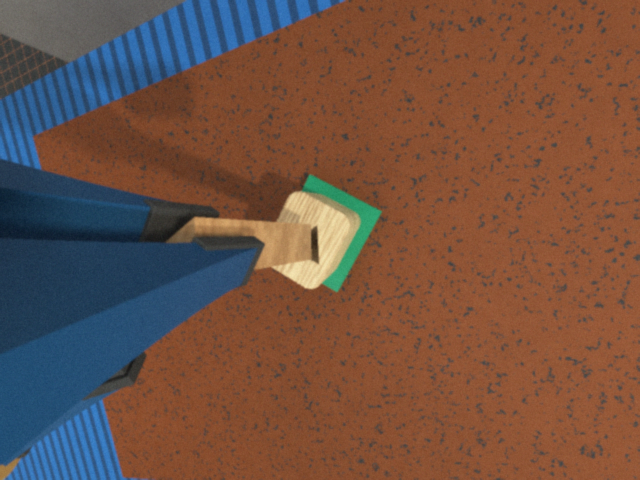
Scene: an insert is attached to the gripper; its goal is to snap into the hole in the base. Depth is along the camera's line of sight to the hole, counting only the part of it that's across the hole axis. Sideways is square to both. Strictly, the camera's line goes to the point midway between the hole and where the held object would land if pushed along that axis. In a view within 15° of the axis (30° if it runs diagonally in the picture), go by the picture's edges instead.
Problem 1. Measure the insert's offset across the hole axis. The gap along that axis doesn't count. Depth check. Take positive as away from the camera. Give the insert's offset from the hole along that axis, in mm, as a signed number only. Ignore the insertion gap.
-3.5
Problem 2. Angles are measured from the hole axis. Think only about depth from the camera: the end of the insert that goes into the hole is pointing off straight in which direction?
Toward the camera
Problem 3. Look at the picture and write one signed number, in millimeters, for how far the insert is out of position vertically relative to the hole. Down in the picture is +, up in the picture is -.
-3.0 mm
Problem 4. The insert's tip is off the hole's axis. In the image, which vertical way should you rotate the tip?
Up
